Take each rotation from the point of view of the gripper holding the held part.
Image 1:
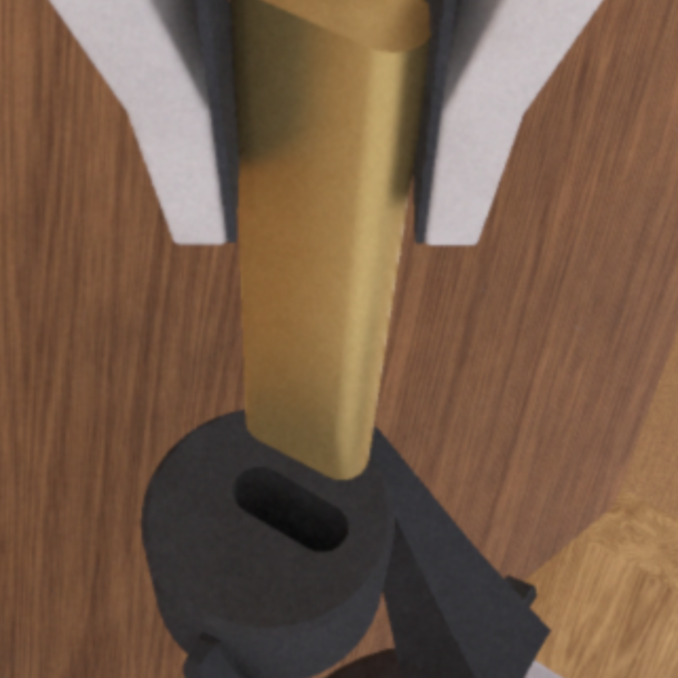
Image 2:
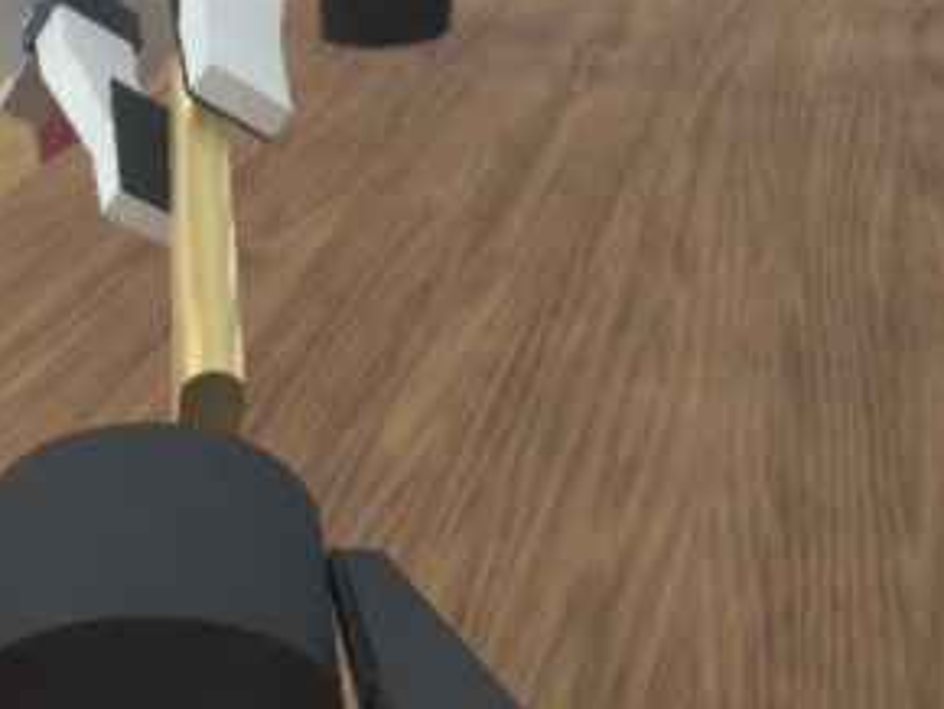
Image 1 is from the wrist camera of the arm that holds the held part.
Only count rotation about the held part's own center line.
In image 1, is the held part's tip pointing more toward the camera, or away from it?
away
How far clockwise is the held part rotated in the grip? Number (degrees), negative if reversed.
30
